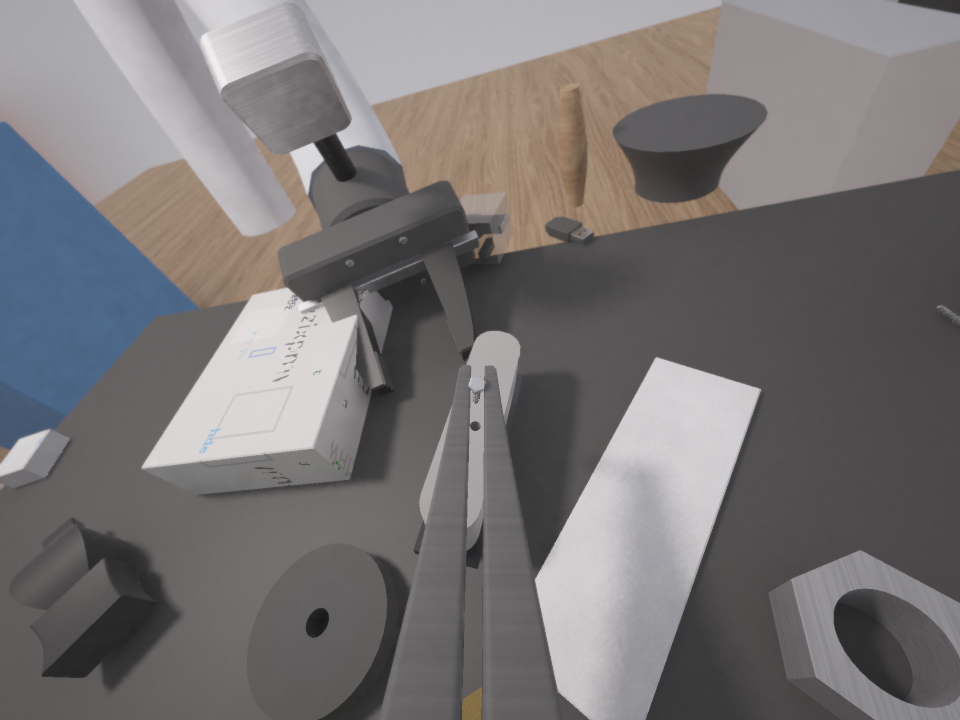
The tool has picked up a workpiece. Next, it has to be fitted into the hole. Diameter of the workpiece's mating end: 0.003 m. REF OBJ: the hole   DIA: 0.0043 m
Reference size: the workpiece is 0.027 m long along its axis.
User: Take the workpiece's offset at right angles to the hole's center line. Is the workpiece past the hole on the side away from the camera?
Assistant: Yes
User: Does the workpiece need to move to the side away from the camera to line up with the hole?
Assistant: No
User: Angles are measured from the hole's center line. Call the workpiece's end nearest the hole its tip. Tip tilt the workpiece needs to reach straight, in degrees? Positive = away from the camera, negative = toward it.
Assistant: -21.0°
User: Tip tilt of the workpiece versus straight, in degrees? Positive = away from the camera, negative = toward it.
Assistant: +21.0°
